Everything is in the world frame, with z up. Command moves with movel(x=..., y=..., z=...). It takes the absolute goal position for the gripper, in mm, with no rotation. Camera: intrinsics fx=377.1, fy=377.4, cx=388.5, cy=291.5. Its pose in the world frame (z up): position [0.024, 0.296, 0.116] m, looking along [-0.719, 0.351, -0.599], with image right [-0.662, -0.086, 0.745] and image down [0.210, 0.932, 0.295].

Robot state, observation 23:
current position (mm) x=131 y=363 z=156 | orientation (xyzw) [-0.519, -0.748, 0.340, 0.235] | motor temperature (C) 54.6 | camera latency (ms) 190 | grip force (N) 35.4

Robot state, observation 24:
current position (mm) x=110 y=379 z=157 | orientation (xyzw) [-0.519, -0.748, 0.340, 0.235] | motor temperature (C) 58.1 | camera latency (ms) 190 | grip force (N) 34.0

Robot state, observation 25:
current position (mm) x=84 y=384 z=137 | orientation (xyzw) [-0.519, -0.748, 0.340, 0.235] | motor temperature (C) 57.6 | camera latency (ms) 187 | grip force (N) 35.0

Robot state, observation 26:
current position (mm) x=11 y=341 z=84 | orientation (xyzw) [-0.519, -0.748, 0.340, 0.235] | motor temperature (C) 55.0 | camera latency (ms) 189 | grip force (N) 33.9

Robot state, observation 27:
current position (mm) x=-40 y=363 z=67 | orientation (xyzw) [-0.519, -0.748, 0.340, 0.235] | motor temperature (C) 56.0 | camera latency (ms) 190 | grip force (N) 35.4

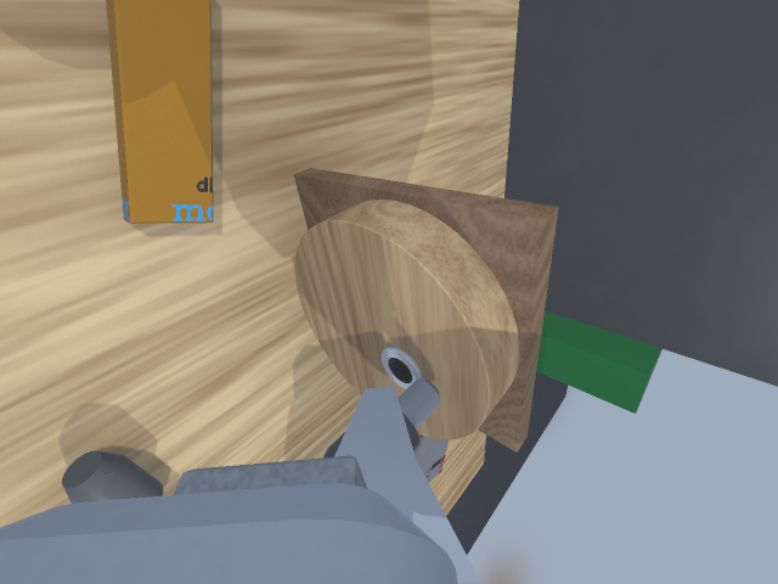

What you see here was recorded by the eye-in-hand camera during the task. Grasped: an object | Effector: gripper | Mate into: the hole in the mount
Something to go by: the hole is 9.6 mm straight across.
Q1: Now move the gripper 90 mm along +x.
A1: movel(x=50, y=363, z=67)

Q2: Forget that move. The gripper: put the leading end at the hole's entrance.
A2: movel(x=-41, y=363, z=55)
